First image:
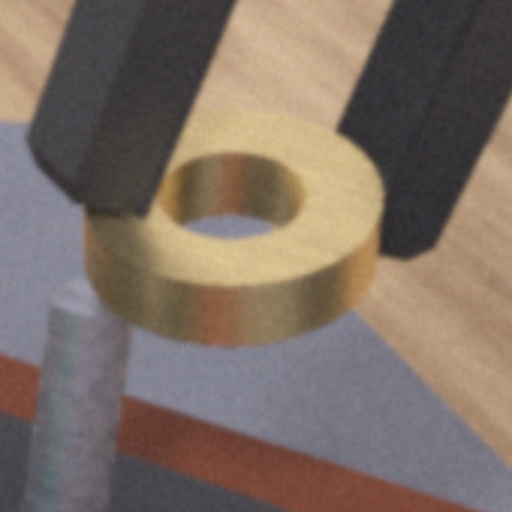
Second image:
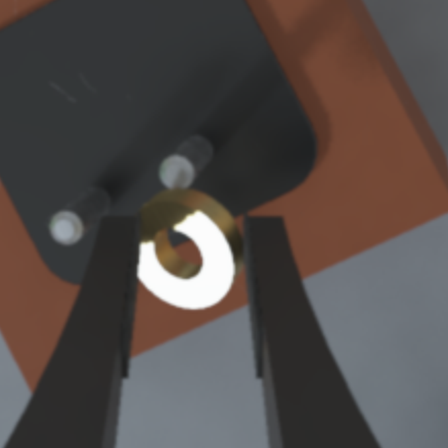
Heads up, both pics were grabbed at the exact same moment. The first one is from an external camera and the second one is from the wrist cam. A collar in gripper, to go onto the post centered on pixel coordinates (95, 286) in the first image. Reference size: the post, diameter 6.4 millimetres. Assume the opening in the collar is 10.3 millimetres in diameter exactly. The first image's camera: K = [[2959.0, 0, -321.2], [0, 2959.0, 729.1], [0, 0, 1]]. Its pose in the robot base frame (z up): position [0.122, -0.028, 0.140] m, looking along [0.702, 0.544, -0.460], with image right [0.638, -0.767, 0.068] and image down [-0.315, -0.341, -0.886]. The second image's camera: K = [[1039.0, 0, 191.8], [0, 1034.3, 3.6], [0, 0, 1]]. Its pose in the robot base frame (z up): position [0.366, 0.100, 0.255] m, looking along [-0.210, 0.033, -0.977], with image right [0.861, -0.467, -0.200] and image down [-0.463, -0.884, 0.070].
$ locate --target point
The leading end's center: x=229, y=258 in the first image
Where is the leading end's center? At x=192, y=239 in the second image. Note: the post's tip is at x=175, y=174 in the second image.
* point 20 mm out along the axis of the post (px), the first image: x=132, y=20
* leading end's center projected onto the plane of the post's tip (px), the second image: x=198, y=230
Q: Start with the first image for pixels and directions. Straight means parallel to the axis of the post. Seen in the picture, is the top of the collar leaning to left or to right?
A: left
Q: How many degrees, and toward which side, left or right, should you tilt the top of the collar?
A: 6 degrees, right
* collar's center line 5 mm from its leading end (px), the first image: x=231, y=201
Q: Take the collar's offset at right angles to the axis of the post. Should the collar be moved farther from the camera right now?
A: Yes
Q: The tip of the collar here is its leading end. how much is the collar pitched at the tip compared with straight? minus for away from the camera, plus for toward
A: -20°
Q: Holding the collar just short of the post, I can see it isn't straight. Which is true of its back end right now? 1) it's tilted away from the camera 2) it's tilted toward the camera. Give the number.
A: 2
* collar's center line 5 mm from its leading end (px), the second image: x=179, y=253
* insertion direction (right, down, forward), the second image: [0.20, -0.07, 0.98]
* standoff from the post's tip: 5.4 mm
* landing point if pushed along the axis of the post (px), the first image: x=217, y=330
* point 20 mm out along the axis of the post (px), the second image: x=149, y=202
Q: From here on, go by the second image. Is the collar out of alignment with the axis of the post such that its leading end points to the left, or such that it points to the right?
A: right
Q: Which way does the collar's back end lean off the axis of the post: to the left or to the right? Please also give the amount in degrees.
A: 15° left
